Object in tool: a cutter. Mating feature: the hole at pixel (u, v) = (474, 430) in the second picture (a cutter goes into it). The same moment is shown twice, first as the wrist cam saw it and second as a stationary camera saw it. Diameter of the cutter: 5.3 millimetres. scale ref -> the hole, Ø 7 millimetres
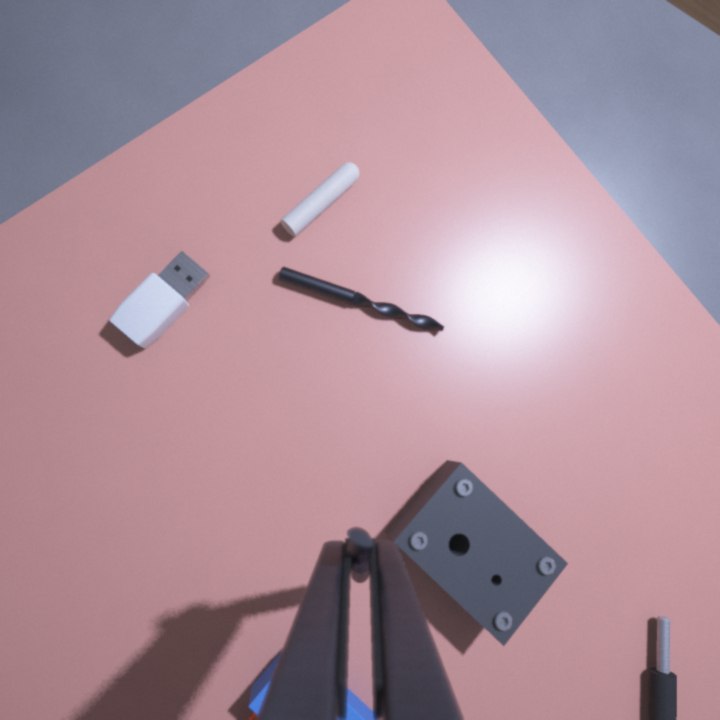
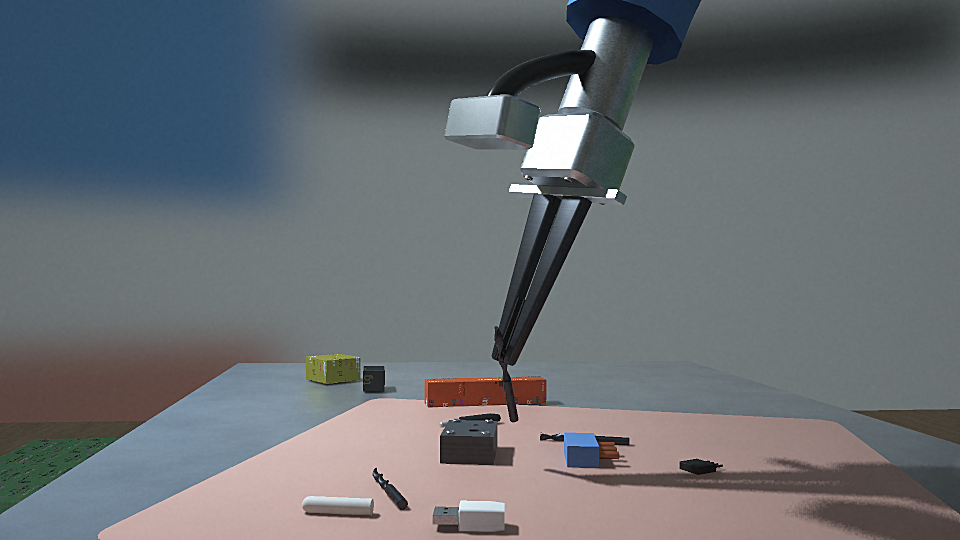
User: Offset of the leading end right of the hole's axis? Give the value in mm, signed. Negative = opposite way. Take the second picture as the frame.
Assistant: 24.7
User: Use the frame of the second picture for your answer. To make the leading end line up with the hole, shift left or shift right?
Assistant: left
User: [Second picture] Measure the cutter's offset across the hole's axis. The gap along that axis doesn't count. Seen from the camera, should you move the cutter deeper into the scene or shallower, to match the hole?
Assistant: Deeper
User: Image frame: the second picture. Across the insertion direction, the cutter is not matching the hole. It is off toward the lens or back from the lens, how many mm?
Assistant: Toward the lens, 21.9 mm.
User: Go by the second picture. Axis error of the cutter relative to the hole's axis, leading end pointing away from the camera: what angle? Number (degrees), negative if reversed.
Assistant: 18
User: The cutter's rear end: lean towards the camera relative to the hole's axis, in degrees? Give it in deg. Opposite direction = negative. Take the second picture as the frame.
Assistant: 18
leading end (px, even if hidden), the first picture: [360, 573]
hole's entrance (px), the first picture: [459, 544]
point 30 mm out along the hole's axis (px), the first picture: [494, 568]
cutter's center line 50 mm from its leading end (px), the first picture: [360, 547]
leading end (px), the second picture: [514, 420]
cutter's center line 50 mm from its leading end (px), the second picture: [499, 345]
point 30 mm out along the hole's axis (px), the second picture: [474, 383]
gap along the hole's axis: 11.1 mm
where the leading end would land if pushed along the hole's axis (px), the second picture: [514, 439]
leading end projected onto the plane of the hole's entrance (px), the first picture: [355, 563]
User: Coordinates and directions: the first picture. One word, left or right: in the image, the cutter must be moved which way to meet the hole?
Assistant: right
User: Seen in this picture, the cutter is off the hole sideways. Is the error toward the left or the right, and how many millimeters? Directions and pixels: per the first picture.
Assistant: Toward the left, 32.7 mm
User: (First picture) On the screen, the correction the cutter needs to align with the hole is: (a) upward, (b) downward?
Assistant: (a) upward
